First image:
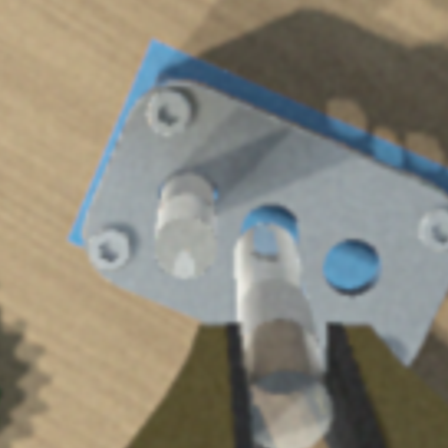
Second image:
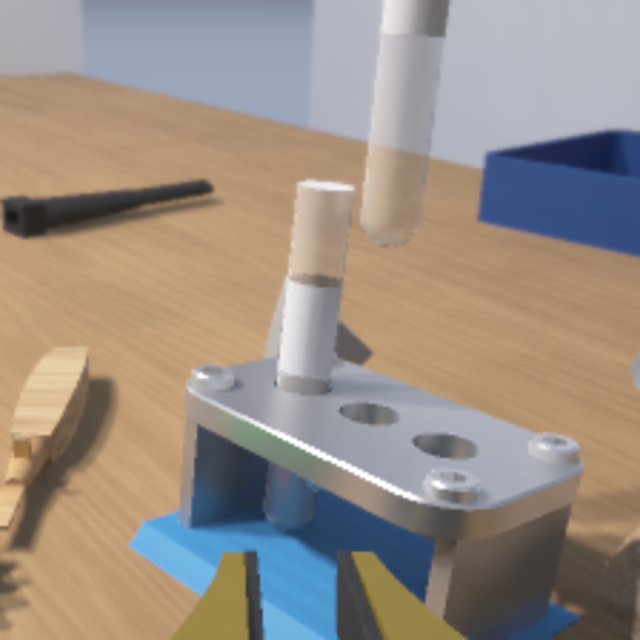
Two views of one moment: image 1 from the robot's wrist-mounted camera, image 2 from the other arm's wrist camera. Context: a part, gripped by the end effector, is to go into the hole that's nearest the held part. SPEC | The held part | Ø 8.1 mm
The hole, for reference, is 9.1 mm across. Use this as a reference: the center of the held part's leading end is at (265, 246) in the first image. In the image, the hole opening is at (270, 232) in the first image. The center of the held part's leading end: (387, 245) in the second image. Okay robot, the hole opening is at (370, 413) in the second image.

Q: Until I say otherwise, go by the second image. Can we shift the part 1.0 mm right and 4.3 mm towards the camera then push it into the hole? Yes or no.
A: Yes. It's already straight, so go ahead.
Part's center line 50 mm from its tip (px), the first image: (284, 389)
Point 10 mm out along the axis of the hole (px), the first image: (274, 249)
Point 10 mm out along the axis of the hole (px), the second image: (379, 348)
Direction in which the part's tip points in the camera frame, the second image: [-0.06, 0.92, 0.40]
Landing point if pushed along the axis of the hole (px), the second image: (364, 403)
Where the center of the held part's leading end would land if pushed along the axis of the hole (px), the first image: (257, 207)
